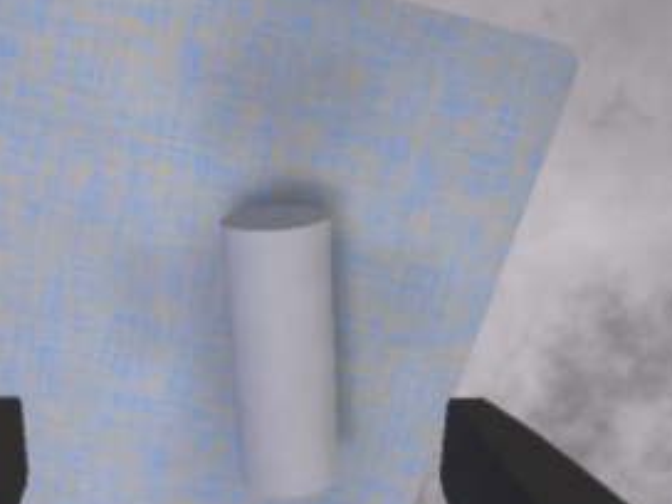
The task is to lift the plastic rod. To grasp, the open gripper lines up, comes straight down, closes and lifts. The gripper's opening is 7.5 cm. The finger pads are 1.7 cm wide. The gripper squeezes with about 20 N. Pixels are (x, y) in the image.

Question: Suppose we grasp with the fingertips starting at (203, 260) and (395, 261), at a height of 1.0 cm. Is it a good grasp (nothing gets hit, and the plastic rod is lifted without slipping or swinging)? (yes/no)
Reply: yes
